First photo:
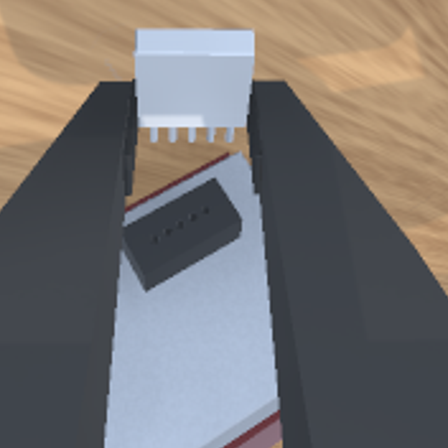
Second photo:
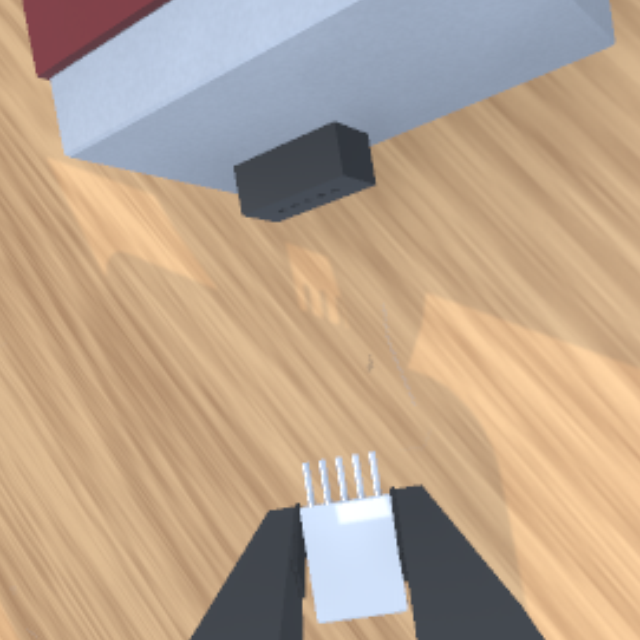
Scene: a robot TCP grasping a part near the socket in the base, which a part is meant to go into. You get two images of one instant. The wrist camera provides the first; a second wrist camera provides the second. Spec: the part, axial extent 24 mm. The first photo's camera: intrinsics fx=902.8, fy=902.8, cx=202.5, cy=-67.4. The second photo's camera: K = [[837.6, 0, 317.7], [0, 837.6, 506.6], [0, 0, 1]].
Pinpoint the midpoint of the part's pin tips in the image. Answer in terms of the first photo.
(191, 139)
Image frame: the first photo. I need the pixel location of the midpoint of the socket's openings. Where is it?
(180, 224)
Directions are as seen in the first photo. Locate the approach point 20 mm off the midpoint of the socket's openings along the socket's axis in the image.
(180, 170)
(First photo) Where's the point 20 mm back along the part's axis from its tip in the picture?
(194, 61)
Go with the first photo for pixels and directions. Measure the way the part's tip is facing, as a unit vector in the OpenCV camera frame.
[-0.02, 0.64, 0.77]
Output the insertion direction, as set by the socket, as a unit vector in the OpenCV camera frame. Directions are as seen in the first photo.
[-0.01, 0.66, 0.75]
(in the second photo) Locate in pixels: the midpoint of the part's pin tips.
(338, 457)
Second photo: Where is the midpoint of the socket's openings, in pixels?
(308, 200)
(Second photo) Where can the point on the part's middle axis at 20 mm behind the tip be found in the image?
(358, 587)
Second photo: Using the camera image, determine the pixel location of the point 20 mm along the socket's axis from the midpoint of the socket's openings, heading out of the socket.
(330, 330)
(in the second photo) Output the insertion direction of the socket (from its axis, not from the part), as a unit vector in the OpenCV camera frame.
[-0.17, -0.98, -0.07]
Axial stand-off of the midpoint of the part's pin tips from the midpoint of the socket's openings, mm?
39.5 mm
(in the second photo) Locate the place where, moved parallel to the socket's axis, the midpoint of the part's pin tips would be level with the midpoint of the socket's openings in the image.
(293, 193)
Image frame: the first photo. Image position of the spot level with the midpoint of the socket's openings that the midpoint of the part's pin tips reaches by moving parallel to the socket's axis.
(190, 254)
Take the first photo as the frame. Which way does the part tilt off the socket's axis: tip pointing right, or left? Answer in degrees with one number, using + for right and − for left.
-1
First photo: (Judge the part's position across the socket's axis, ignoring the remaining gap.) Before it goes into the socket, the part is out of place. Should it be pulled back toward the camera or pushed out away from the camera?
Pushed out
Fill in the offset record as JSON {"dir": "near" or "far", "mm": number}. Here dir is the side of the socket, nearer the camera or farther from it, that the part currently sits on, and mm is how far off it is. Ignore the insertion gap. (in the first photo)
{"dir": "near", "mm": 5.3}
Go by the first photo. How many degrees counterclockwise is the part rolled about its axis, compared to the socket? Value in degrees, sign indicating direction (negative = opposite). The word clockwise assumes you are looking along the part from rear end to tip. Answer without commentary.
-30
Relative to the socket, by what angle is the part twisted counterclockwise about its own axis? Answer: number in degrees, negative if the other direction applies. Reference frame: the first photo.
-30
